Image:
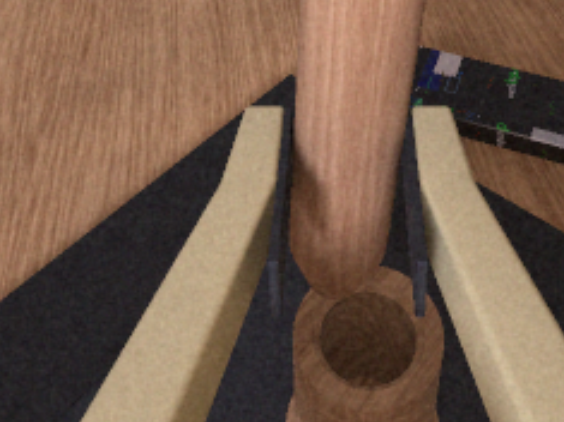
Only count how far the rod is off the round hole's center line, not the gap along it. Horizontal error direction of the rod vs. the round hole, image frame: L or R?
L

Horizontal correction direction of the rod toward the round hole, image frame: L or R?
R

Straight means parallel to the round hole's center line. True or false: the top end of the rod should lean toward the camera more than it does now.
False

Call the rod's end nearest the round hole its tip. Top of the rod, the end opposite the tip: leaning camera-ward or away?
Camera-ward

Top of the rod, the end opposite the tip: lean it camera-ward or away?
Away

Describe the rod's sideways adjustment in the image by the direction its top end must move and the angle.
Left, 3°

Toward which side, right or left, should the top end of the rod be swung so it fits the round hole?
left

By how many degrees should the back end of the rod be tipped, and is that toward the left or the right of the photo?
3°, toward the left.

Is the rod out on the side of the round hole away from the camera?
Yes

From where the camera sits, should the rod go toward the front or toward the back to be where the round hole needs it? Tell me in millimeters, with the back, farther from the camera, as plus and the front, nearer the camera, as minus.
-5.3 mm
